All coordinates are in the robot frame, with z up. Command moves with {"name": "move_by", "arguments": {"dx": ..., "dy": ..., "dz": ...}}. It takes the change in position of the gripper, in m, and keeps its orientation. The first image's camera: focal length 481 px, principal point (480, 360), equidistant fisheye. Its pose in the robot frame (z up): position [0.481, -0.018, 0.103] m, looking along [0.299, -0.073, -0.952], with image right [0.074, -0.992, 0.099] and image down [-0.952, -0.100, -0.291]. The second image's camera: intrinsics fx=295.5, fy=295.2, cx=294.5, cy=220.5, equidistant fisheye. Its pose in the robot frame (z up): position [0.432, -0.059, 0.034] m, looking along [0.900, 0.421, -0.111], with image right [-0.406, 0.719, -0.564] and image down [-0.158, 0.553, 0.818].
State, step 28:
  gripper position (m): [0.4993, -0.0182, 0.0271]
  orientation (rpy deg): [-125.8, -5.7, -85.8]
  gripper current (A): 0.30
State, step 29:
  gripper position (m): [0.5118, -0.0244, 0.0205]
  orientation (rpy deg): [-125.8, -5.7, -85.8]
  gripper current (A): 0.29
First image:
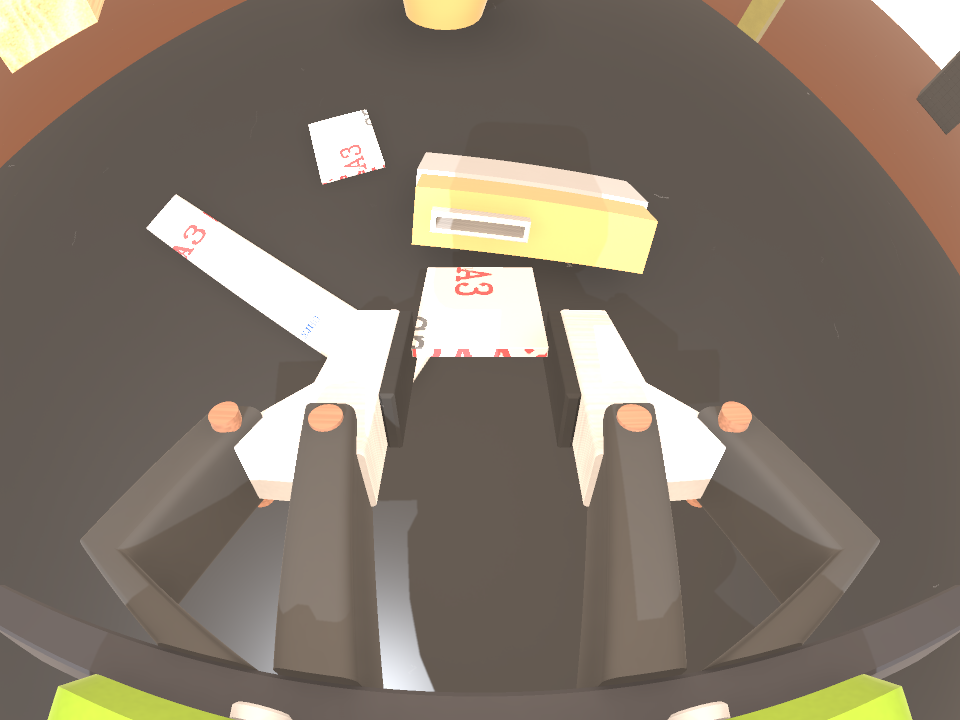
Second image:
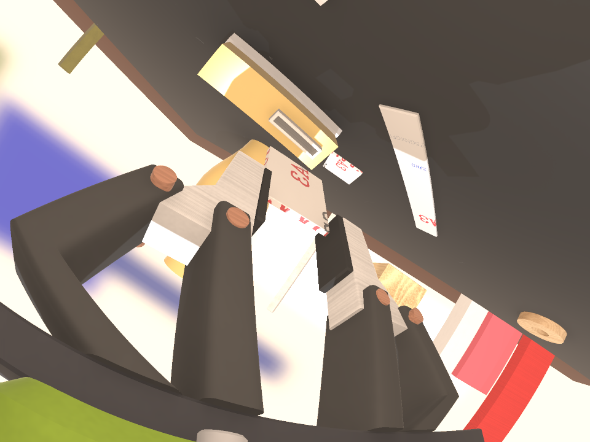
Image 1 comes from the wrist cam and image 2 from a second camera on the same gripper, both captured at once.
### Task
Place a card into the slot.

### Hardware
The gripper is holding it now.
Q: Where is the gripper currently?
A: [0.5118, -0.0244, 0.0205]
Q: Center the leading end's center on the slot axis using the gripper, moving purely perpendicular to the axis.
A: {"name": "move_by", "arguments": {"dx": -0.0001, "dy": -0.0001, "dz": -0.0001}}
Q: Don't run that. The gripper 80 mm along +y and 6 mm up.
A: {"name": "move_by", "arguments": {"dx": 0.0000, "dy": 0.0800, "dz": 0.0060}}
